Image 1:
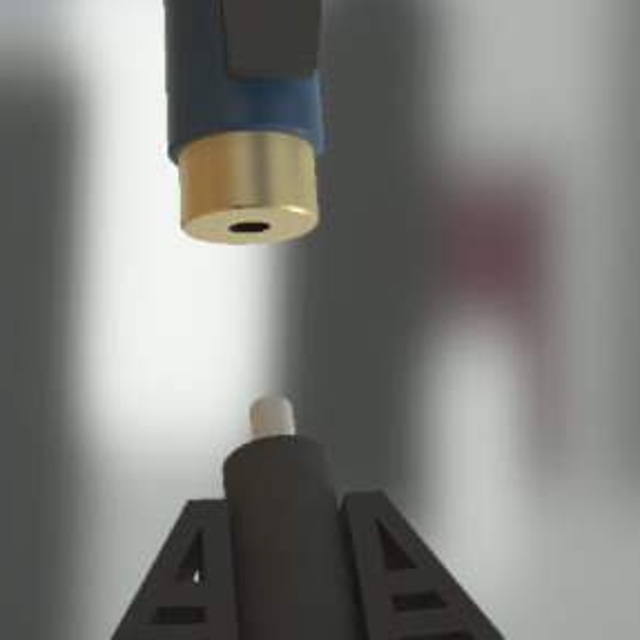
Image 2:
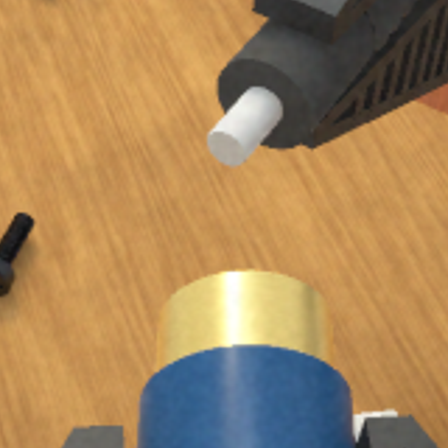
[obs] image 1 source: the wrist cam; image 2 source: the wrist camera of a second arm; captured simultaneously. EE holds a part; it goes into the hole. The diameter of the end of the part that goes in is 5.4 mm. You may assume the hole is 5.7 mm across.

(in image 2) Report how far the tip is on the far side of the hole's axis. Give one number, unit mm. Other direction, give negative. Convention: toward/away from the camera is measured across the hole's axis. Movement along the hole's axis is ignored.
-2.1
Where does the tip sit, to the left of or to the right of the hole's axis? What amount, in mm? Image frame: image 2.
left, 1.9 mm
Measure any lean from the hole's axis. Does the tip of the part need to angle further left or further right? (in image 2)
Further right
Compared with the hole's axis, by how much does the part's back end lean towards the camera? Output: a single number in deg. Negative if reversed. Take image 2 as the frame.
-4
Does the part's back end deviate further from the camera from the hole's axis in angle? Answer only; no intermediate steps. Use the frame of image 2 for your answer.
yes
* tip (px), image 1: [270, 407]
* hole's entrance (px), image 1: [249, 227]
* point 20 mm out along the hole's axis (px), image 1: [255, 377]
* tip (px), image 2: [225, 148]
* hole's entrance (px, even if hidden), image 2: [245, 321]
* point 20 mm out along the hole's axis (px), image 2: [242, 184]
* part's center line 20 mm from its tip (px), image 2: [304, 57]
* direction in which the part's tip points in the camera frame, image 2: [-0.59, 0.48, -0.65]
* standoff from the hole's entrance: 23.8 mm
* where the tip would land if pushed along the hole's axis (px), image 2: [226, 310]
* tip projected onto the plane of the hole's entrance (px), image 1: [262, 231]
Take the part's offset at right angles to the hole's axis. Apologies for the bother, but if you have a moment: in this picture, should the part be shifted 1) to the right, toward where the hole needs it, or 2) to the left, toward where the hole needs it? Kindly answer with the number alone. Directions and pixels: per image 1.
2
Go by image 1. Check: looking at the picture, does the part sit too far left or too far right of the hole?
Too far right
